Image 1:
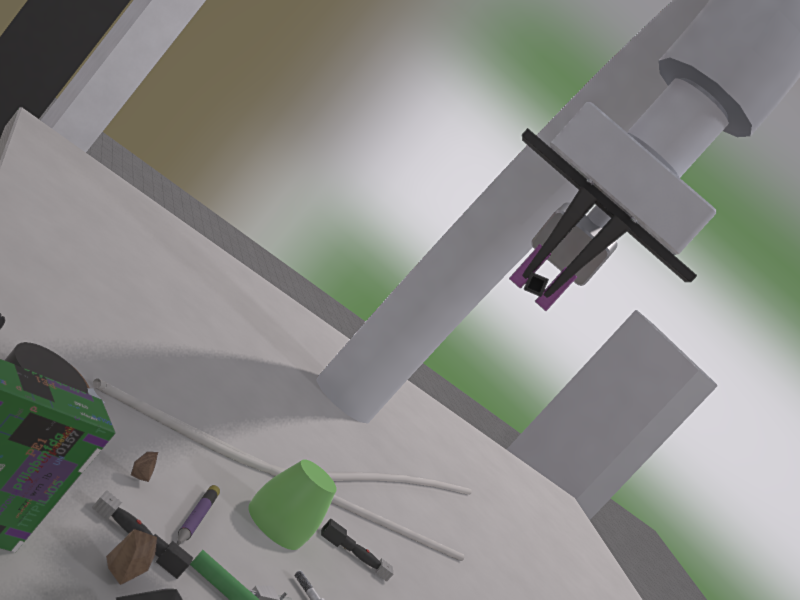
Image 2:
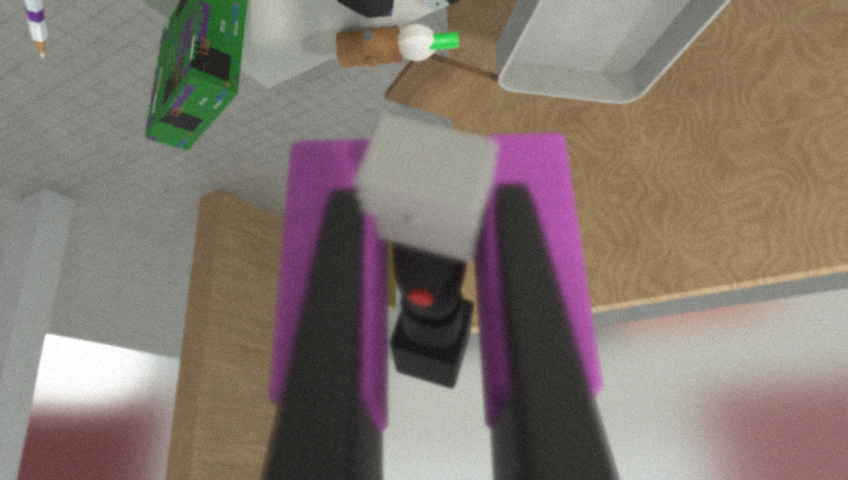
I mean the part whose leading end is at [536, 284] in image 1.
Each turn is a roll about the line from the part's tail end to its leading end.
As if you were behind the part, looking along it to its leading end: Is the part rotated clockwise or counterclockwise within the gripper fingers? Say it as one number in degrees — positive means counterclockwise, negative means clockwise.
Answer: -19
